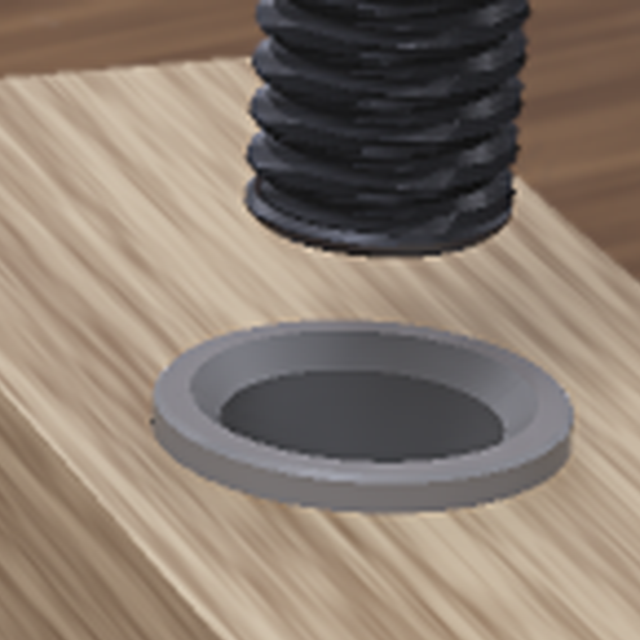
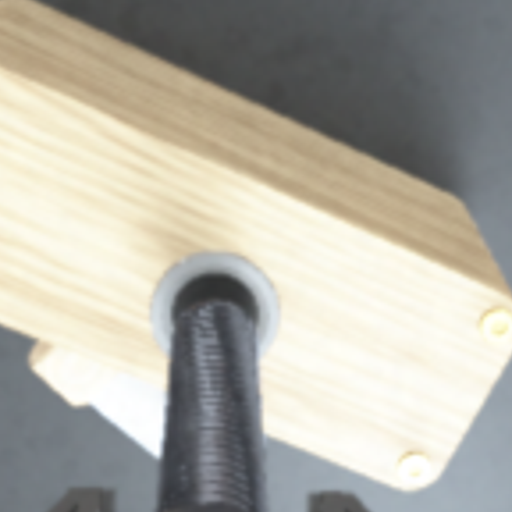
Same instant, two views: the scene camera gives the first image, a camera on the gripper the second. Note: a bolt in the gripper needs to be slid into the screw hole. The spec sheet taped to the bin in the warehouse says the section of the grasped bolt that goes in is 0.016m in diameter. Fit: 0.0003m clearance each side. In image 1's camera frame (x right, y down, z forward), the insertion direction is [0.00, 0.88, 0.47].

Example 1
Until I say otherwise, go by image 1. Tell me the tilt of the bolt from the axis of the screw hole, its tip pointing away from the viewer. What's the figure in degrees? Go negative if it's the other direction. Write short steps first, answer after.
If it were straight, the bolt would be seen about 69° from end-on
It's seen about 70° from end-on
Its back end leans 70 - 69 = 1° away from the viewer, so its tip points toward the viewer
Answer: -1
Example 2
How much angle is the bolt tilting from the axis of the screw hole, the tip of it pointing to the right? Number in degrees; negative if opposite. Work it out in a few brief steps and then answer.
Tip at (377, 213)
10 mm back along its center line: (390, 47)
If it were straight, that would be at (390, 47)
The difference has a component of 0.1 px to the right
At about 17.7 px/mm, that's 0.1 / 17.7 = 0.0 mm
Its back end leans asin(0.0 / 10) = 0° that way
Answer: 0
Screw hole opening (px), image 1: (363, 394)
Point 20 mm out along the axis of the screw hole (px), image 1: (388, 69)
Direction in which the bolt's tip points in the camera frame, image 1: [0.00, 0.88, 0.47]
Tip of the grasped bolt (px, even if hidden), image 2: (214, 340)
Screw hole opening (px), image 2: (215, 317)
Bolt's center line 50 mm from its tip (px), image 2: (212, 467)
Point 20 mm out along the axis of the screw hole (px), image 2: (214, 359)
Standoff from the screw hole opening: 11.3 mm
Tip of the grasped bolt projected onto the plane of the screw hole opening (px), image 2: (215, 317)
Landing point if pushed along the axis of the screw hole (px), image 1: (363, 395)
